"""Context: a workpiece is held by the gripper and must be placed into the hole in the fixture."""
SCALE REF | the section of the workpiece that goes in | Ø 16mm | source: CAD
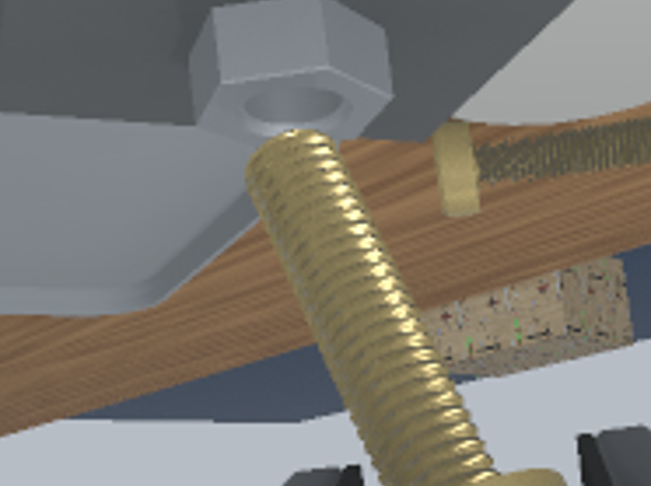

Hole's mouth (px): (294, 113)
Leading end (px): (289, 163)
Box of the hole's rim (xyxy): [245, 92, 343, 133]
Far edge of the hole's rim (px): (296, 133)
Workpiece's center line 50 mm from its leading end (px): (414, 425)
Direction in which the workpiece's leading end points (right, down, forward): [-0.41, -0.84, 0.35]
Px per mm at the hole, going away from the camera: 2.5
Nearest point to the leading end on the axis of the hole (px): (302, 178)
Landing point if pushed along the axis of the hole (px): (281, 95)

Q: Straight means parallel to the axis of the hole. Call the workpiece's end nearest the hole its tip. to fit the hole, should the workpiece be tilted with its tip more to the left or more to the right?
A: right

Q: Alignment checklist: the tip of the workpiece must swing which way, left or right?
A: right

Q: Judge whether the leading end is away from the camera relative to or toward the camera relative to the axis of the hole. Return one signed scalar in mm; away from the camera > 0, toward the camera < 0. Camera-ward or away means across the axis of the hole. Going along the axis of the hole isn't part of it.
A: -7.1

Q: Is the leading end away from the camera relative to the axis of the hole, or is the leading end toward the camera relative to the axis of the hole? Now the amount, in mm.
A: Toward, 7.1 mm

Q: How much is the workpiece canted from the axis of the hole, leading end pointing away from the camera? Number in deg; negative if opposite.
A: +19

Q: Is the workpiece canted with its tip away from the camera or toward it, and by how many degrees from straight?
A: Tip away from the camera, 19°
